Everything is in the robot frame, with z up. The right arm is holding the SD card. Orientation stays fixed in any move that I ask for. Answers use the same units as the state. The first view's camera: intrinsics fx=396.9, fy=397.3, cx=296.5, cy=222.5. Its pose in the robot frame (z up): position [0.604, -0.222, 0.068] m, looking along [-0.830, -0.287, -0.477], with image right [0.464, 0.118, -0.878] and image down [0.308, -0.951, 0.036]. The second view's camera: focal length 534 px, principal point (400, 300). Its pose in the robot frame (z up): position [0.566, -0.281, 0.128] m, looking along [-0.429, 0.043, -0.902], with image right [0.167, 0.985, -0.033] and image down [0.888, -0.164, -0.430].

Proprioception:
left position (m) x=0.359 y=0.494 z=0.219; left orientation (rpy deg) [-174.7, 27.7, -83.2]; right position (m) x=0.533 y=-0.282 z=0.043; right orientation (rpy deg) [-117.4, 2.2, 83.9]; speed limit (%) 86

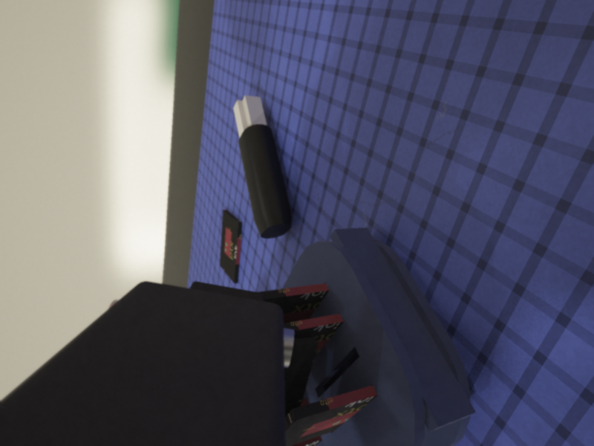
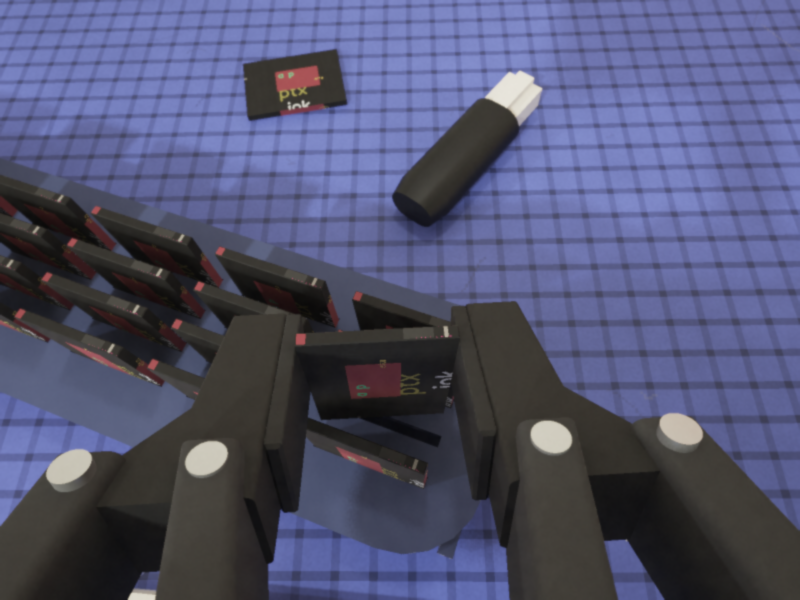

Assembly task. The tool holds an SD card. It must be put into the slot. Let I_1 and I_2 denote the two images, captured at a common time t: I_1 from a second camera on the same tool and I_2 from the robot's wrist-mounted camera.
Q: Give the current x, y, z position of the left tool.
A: x=0.359 y=0.494 z=0.219

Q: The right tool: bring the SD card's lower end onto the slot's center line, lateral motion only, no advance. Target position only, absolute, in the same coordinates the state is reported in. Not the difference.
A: x=0.533 y=-0.282 z=0.043

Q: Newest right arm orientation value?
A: [-117.4, 2.2, 83.9]
